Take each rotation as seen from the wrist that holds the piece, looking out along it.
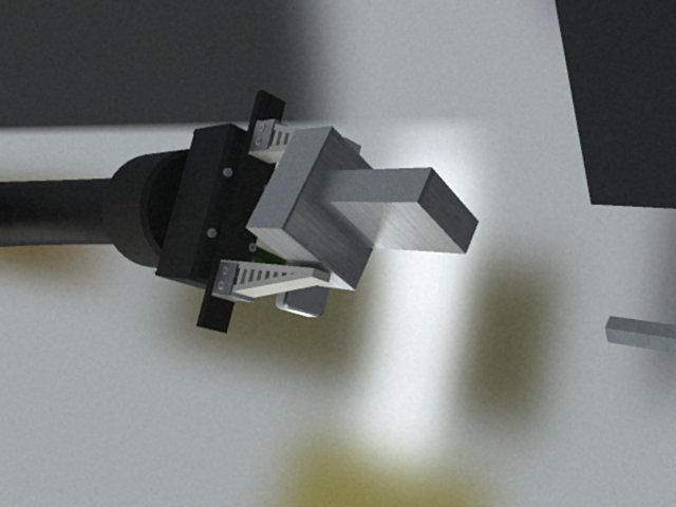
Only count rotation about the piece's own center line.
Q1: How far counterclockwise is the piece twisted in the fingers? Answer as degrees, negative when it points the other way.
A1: +15

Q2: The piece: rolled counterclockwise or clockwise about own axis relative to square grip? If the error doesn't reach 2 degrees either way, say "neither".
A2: Counterclockwise
